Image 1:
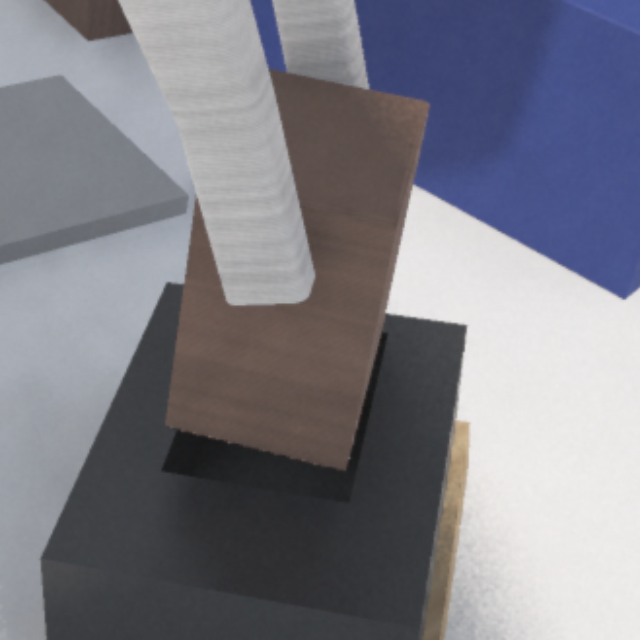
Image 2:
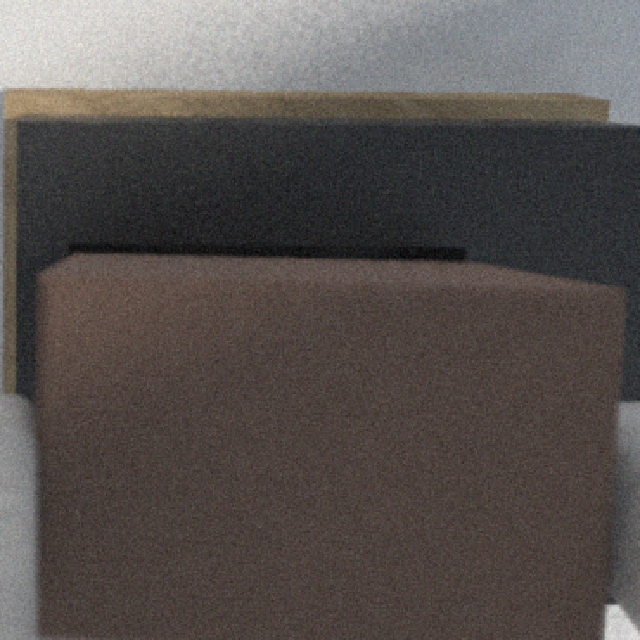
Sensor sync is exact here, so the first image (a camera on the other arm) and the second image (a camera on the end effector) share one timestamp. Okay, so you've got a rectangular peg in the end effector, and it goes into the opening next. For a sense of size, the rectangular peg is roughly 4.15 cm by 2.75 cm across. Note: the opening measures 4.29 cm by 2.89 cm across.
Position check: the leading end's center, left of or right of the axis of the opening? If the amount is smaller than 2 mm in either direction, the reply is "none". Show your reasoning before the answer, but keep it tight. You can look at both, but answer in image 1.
Leading end at [280, 375], opening at [281, 398]
Gap along the axis ≈ 4.6 mm
Pushed straight in, it lands at [279, 397]
Its miss has a component of 1.4 px left
Scale that way ≈ 6.21 px/mm
Offset = 1.4 / 6.21 = 0.2 mm
Answer: none
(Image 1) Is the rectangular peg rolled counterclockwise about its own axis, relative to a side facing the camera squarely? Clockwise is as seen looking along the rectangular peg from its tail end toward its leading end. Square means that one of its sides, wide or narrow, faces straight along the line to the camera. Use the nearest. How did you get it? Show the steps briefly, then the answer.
Across its leading end, its midline runs from [202, 356] to [360, 394]
Square to the camera, that would run from [201, 360] to [361, 390]
So it's rolled about 5° clockwise
Answer: no
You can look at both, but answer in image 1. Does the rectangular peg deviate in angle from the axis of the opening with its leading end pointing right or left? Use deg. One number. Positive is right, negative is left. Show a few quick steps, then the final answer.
Leading end at [280, 375]
30 mm back along its center line: [309, 213]
If it were straight, that would be at [286, 217]
The difference has a component of 22.7 px right
At about 6.69 px/mm, that's 22.7 / 6.69 = 3.4 mm
Its tail end leans asin(3.4 / 30) = 7° that way, so its leading end points left
Answer: -7
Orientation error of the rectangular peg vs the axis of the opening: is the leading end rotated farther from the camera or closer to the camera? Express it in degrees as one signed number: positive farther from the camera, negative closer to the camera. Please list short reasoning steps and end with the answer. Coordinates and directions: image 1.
If it were straight, the rectangular peg would be seen about 51° from end-on
It's seen about 55° from end-on
Its tail end leans 55 - 51 = 4° farther from the camera, so its leading end points closer to the camera
Answer: -4
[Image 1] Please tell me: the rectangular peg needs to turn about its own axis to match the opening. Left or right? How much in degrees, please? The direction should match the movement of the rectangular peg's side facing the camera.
0 degrees
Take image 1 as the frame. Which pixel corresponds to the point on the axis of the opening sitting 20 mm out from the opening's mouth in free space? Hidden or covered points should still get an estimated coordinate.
[285, 297]
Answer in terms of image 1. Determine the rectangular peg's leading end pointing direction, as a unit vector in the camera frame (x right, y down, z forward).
[-0.11, 0.87, 0.48]
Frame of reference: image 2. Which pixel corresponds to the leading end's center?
[267, 387]
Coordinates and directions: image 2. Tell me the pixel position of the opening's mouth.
[261, 375]
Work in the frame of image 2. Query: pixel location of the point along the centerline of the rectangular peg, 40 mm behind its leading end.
[314, 464]
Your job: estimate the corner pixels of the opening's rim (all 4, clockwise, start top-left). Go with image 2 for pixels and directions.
[68, 242], [466, 247], [447, 502], [64, 497]
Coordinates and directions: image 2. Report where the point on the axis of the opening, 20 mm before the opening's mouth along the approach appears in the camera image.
[294, 425]
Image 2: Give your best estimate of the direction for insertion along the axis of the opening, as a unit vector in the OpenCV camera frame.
[0.02, -0.19, 0.98]
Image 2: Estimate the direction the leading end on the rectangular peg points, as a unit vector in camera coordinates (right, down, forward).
[0.09, -0.08, 0.99]
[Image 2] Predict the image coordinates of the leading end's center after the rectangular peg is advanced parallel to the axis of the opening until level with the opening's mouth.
[261, 376]
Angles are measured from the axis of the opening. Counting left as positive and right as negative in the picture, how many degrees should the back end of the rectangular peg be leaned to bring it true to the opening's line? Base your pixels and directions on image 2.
-4°
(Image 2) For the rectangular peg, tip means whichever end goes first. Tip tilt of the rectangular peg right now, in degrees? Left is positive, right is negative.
-4°
